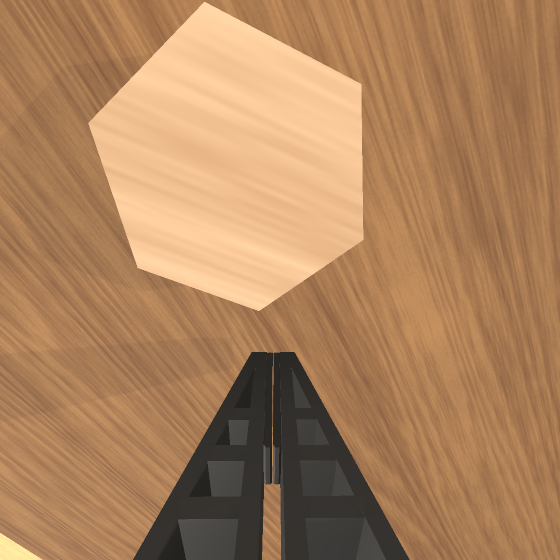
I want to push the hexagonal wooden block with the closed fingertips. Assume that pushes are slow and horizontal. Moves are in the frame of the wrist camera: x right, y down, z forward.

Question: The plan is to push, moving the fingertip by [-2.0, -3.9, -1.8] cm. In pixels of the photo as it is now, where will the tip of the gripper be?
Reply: [191, 236]

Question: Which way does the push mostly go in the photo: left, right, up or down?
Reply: up

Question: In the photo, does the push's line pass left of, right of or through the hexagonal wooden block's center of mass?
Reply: Left of it

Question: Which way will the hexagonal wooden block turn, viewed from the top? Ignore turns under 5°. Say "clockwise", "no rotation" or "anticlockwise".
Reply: clockwise

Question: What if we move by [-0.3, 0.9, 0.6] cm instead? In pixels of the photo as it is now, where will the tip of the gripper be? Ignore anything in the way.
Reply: [263, 389]

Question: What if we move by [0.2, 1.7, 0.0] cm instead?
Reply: [279, 423]
